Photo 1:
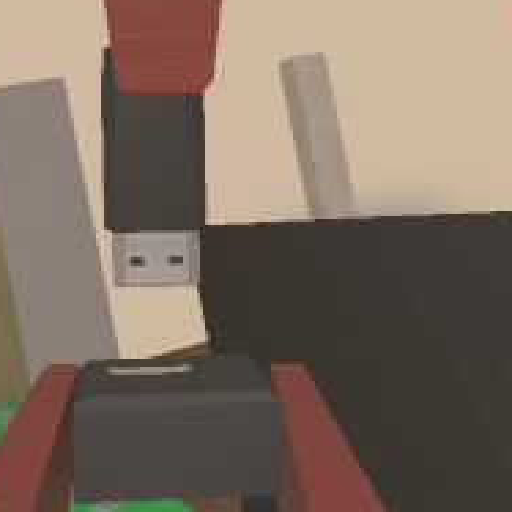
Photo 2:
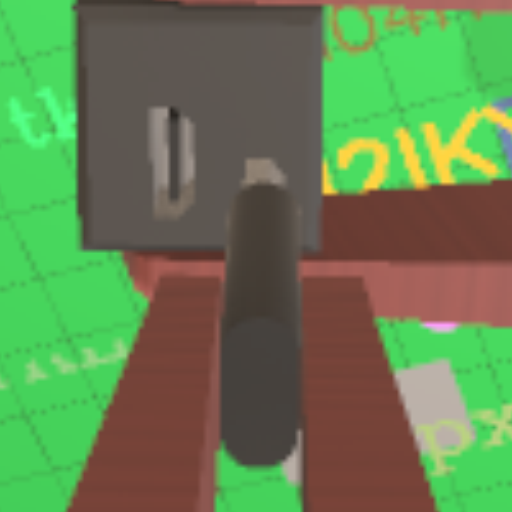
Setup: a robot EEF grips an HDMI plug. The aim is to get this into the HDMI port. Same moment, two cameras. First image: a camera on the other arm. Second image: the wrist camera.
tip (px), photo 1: (156, 285)
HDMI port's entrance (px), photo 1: (150, 370)
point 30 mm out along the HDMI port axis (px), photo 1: (146, 198)
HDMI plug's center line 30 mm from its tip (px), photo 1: (153, 100)
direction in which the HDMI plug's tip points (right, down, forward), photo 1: [0.02, 1.00, 0.00]
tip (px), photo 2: (264, 214)
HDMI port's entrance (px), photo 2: (172, 163)
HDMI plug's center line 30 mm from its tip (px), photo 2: (261, 348)
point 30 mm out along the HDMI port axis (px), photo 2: (154, 277)
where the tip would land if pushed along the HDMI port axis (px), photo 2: (266, 157)
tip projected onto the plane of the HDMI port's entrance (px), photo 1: (158, 385)

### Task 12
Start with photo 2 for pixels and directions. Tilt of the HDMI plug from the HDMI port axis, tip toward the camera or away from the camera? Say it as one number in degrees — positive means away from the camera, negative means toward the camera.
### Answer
0.0

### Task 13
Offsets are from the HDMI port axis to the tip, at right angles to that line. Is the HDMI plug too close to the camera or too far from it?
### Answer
Too close
